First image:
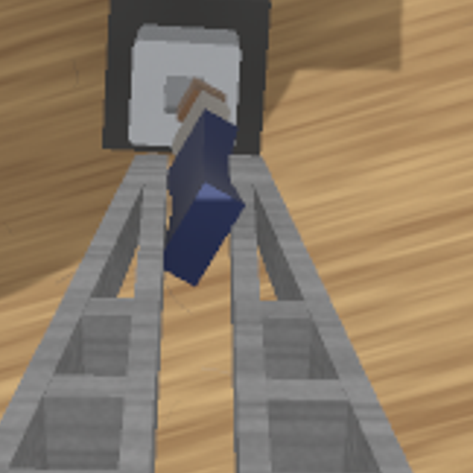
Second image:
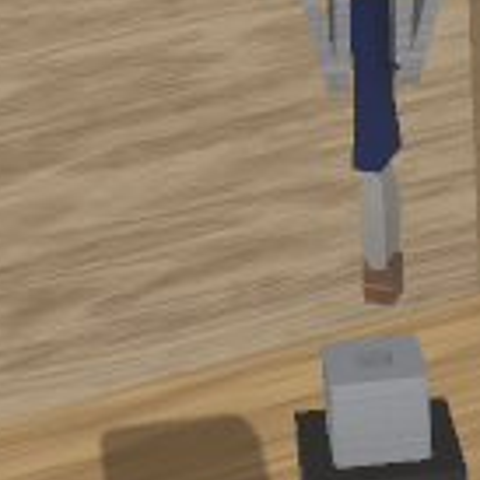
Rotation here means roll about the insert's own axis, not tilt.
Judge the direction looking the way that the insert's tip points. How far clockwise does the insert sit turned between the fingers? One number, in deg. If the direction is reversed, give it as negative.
29
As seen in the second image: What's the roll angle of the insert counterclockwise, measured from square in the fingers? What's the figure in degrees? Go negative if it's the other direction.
-29
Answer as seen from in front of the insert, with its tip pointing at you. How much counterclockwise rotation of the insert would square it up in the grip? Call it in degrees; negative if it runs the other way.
-29
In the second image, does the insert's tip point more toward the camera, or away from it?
Away
